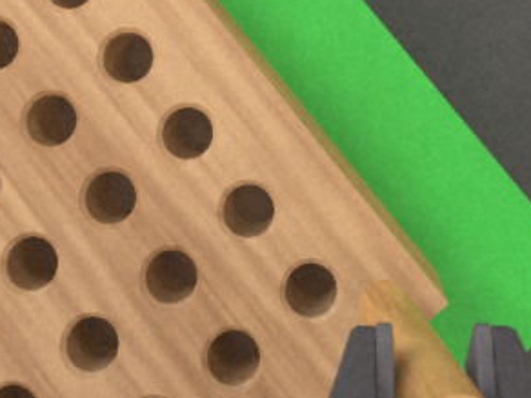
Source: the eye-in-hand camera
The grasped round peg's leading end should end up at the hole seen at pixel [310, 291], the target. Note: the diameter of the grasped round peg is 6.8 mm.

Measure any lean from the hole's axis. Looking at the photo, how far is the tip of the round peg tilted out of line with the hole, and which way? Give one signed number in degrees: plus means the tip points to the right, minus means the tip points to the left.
-4.8°
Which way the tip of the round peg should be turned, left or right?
It should be turned to the right.
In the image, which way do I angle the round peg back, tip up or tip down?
Tip up
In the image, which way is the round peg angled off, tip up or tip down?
Tip down
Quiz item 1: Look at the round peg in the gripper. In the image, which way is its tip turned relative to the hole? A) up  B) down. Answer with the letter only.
B
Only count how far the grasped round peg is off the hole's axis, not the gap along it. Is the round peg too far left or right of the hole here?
right
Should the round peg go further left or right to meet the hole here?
left
